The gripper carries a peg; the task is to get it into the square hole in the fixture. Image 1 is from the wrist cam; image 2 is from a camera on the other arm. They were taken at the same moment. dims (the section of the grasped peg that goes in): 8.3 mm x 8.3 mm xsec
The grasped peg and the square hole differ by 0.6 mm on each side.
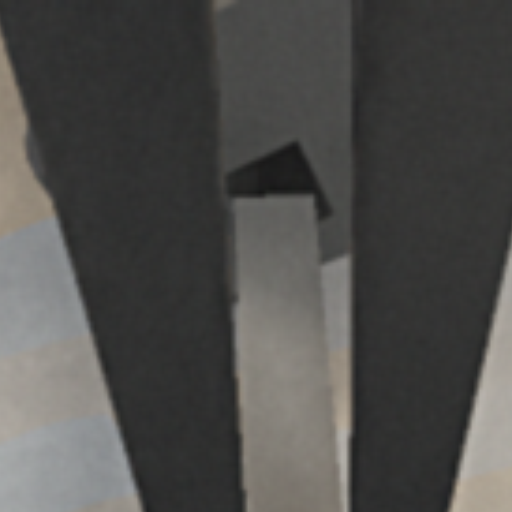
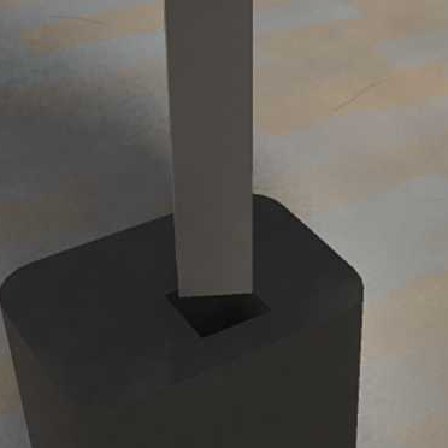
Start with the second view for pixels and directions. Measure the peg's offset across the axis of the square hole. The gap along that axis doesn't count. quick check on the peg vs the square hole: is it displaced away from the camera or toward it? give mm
toward the camera, 0.9 mm

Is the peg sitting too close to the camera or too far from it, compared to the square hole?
Too close

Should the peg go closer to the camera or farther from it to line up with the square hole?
Farther

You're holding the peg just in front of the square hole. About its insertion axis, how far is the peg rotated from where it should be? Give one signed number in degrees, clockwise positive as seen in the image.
+25°

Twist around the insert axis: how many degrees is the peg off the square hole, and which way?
25°, clockwise

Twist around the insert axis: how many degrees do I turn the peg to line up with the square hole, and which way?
25°, counterclockwise

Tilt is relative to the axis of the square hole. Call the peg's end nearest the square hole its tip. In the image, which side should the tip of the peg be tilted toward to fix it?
Right

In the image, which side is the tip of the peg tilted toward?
Left

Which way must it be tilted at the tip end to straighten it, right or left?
right
